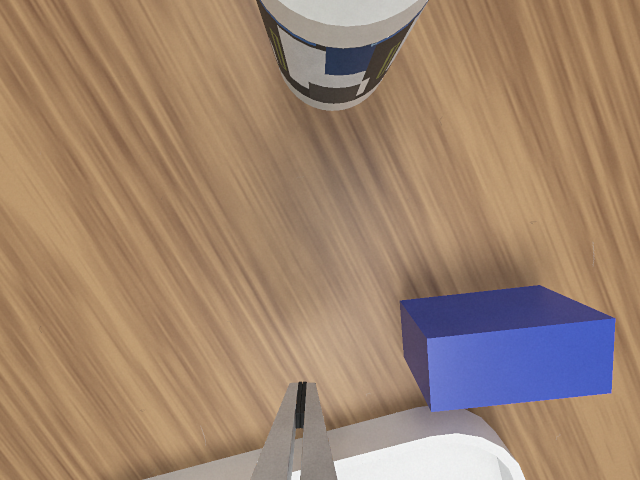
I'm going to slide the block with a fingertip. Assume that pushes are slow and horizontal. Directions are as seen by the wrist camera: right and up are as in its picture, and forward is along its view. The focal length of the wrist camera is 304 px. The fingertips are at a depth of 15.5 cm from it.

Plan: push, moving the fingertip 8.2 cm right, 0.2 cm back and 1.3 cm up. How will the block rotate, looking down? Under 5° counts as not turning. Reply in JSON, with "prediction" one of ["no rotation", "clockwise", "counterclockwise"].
{"prediction": "no rotation"}

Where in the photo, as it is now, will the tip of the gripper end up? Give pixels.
(465, 363)

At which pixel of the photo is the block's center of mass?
(492, 340)

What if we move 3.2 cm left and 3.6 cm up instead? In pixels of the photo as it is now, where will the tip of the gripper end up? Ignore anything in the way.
(239, 317)

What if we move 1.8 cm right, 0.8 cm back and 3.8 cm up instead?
(339, 317)
